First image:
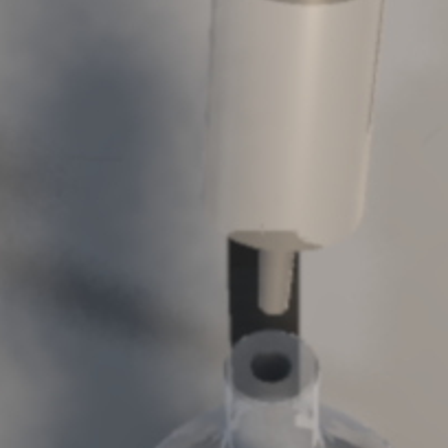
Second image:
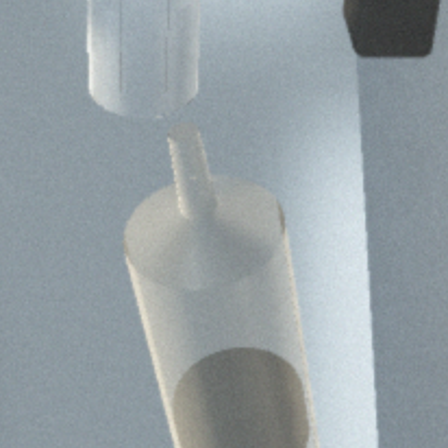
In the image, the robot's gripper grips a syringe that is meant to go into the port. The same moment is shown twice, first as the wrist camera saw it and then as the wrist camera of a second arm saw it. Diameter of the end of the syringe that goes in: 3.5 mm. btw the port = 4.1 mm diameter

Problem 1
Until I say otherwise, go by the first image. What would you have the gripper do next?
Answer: Swing the syringe's tail end 4 deg to the left and 11 deg nearer to the camera, pivoting on its tip. Move the syringe 3.6 mm nearer to the camera. Then slide it straight in.
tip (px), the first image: [273, 305]
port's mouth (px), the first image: [271, 365]
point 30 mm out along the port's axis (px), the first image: [267, 140]
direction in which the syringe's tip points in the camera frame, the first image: [-0.06, 0.91, 0.41]
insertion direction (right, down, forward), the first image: [0.02, 0.82, 0.57]
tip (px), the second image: [183, 132]
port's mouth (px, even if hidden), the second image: [143, 90]
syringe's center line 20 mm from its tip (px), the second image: [215, 287]
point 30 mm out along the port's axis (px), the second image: [141, 344]
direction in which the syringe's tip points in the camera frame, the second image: [-0.20, -0.74, -0.64]
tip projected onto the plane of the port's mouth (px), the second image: [184, 88]
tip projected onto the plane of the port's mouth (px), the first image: [273, 336]

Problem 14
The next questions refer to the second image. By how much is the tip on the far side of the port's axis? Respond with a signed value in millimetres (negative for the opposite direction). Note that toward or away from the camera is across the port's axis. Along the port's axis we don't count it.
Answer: 0.5
